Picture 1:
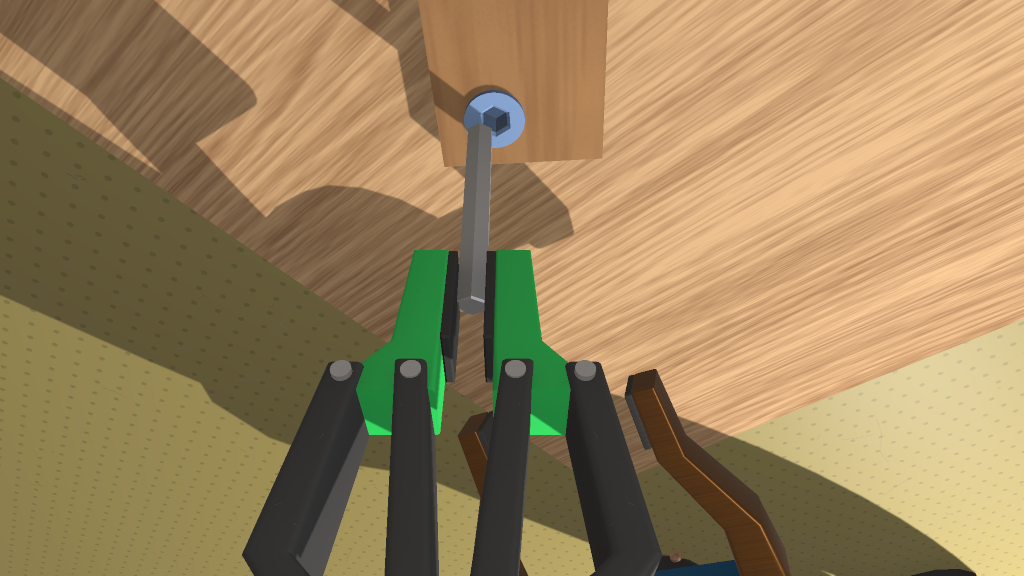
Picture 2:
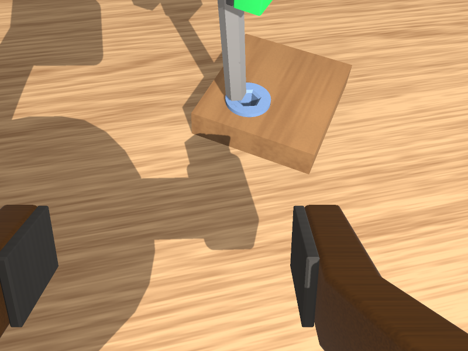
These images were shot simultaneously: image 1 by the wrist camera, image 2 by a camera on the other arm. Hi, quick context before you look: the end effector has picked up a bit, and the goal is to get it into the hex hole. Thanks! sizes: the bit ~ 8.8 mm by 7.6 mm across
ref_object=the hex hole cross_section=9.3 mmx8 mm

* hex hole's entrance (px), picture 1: (494, 121)
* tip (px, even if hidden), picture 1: (480, 132)
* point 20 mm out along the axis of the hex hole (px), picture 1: (493, 153)
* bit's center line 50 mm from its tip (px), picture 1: (474, 252)
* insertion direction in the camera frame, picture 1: [0.00, -0.68, 0.73]
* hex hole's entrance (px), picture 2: (248, 97)
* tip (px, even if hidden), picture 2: (236, 94)
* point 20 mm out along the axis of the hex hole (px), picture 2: (251, 60)
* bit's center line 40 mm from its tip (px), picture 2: (232, 23)
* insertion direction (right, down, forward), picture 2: [-0.05, 0.61, 0.79]
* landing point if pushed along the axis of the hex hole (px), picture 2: (235, 98)
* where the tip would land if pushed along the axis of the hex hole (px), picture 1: (480, 129)
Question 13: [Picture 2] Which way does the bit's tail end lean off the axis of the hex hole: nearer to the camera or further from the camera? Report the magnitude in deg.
nearer, 10 degrees
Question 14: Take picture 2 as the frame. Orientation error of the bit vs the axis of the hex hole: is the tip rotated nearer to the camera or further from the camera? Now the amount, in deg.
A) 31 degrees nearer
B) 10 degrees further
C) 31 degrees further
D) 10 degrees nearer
B
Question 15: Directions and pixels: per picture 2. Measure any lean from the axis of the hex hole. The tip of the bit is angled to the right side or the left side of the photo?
It is angled to the right side.
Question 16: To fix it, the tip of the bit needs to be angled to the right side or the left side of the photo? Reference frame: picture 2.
It needs to be angled to the left side.
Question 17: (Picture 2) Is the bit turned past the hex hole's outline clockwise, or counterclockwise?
clockwise
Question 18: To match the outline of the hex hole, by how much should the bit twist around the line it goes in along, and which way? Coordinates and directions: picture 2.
Anticlockwise, 4°.
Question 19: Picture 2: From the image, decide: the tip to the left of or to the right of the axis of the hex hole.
left
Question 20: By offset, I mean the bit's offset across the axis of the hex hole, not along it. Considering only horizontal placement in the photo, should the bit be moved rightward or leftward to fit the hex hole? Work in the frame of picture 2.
It should be moved rightward.
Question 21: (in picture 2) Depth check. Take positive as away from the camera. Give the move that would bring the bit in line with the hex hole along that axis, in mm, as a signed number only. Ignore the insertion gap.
+1
